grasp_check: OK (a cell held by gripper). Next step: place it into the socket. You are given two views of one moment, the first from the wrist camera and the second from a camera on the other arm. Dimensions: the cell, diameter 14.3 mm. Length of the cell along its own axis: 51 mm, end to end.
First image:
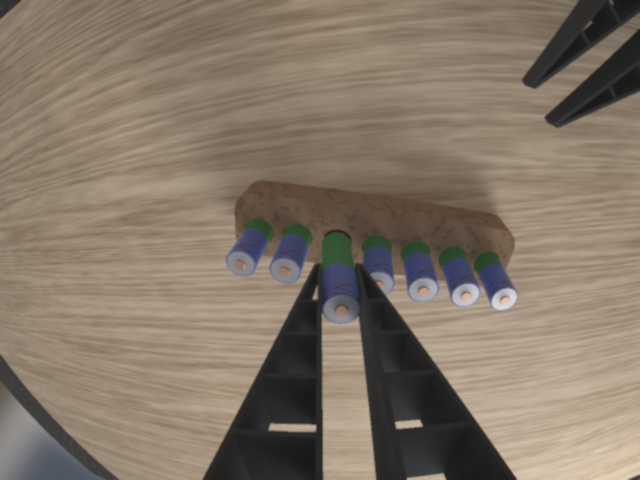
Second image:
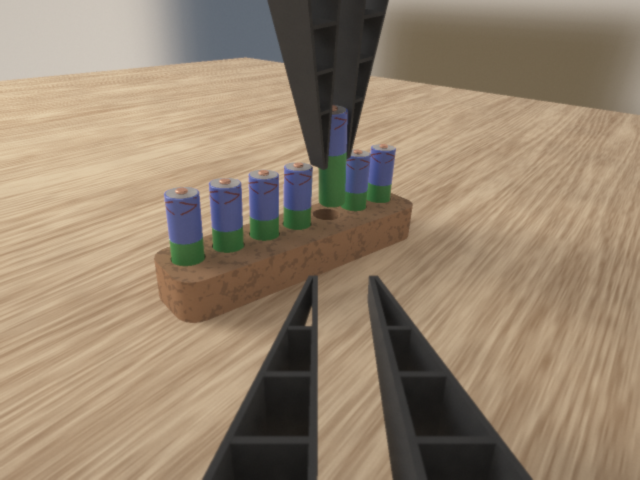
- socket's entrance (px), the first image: [337, 242]
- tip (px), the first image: [335, 245]
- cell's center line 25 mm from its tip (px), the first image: [338, 272]
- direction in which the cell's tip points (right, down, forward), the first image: [0.00, -0.45, 0.89]
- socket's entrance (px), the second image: [326, 214]
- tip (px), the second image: [331, 201]
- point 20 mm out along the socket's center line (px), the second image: [328, 179]
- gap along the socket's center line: 8.7 mm
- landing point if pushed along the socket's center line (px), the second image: [331, 216]
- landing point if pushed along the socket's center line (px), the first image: [337, 236]
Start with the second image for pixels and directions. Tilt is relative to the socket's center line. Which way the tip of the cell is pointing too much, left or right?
It points too much to the right.
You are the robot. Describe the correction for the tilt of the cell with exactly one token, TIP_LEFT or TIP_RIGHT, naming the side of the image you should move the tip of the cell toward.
TIP_LEFT
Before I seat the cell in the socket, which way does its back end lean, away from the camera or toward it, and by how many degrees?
Toward the camera, by 7.0 degrees.
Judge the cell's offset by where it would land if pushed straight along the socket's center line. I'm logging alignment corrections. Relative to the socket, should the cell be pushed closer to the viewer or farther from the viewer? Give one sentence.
It should be pushed farther from the viewer.
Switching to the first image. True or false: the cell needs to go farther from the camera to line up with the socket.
True
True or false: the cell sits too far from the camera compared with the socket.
False
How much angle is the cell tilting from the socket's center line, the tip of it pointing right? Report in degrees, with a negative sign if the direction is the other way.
-6.7
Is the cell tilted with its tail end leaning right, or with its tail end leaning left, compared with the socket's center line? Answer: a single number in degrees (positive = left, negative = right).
-6.7
